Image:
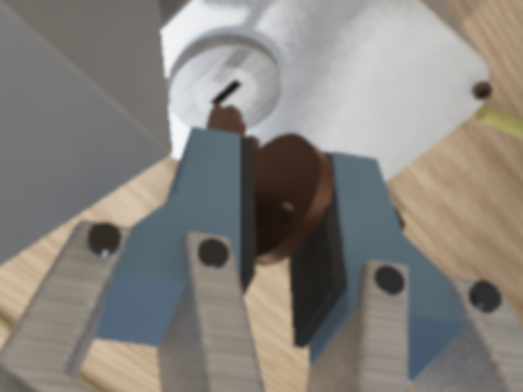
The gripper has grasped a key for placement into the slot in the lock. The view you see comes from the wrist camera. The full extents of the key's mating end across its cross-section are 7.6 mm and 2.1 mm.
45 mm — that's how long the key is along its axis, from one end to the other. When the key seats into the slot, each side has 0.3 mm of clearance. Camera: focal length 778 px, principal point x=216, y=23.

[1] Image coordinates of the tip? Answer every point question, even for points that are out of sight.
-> x=216, y=108
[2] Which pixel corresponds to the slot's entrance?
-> x=226, y=93
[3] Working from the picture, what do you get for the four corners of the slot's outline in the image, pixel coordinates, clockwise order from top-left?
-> x=208, y=101, x=234, y=78, x=243, y=84, x=217, y=107
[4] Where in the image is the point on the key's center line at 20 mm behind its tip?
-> x=248, y=155
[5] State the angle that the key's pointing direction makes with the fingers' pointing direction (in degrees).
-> 27
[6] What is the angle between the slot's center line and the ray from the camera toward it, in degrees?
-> 39
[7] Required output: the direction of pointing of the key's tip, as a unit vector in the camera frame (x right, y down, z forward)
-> [-0.29, -0.34, 0.90]
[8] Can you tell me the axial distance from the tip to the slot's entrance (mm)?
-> 6
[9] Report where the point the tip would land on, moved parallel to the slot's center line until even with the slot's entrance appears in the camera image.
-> x=213, y=92
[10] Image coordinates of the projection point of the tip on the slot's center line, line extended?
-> x=229, y=109
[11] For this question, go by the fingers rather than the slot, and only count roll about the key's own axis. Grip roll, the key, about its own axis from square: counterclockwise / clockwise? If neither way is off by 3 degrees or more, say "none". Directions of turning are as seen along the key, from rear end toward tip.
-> clockwise
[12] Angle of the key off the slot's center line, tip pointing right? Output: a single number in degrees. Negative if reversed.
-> -12
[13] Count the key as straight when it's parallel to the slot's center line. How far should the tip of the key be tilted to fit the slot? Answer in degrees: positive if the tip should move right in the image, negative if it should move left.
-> +12°
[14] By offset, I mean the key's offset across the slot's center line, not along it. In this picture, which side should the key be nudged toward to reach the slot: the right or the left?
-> It should be nudged toward the right.
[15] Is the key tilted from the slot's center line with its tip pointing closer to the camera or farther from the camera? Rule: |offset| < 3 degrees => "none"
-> farther
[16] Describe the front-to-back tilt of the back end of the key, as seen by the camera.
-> Leaning toward the camera
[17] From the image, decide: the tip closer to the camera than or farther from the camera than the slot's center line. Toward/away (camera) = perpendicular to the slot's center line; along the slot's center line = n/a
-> closer
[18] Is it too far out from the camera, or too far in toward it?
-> Too far in toward the camera, 1 mm.
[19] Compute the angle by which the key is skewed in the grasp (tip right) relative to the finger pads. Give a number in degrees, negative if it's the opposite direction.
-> -12
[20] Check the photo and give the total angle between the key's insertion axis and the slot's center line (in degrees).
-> 16
